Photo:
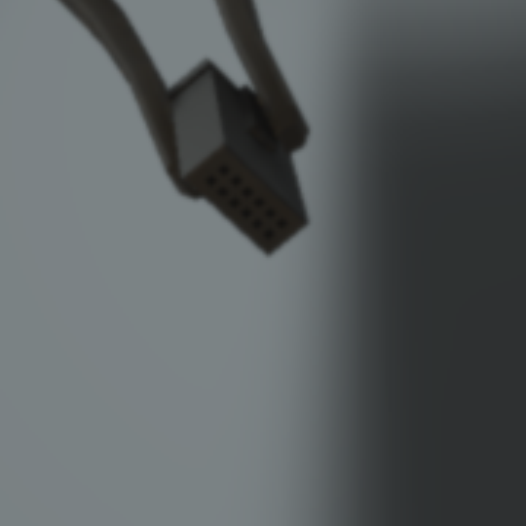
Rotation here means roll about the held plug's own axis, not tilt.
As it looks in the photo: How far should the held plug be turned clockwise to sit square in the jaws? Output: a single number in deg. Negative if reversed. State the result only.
17
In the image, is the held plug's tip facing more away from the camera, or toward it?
toward
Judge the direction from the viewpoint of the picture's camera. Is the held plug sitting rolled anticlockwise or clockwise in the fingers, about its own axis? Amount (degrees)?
anticlockwise, 17°
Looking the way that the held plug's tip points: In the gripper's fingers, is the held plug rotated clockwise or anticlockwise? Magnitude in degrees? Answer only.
clockwise, 17°
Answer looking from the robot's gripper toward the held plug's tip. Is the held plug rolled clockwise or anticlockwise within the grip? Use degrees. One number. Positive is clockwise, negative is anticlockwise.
17
